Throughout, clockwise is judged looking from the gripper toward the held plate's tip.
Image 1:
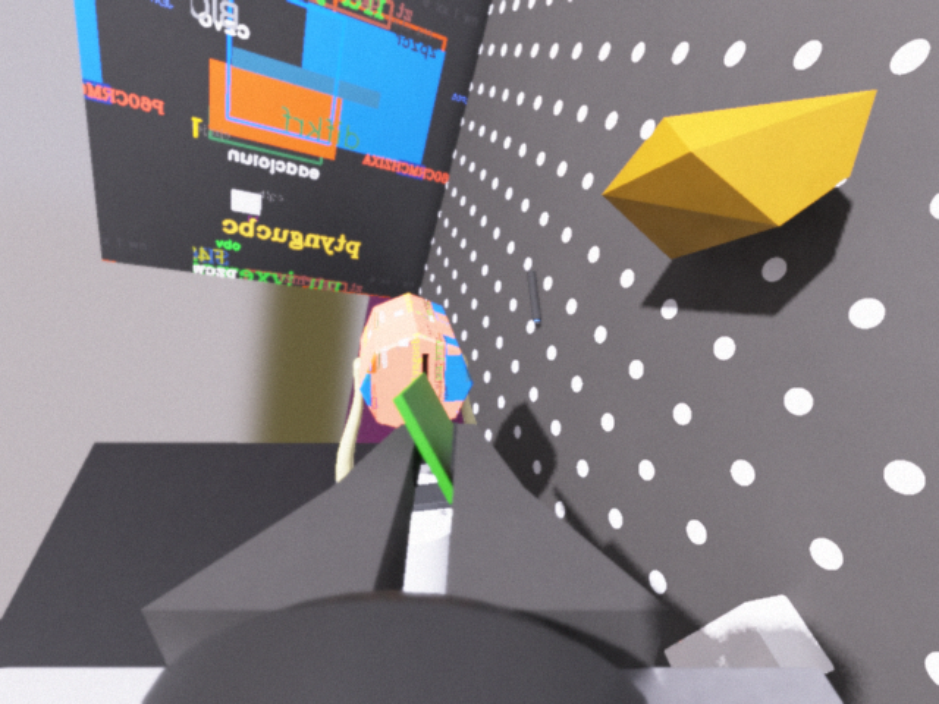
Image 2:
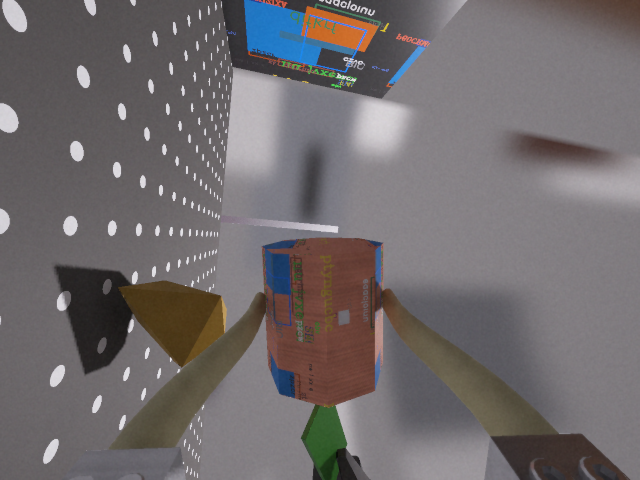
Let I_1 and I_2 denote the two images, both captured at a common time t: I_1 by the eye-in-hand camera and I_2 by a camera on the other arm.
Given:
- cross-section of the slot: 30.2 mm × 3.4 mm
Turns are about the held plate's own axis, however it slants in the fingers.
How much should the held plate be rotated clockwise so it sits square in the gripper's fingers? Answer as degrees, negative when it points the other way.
+29
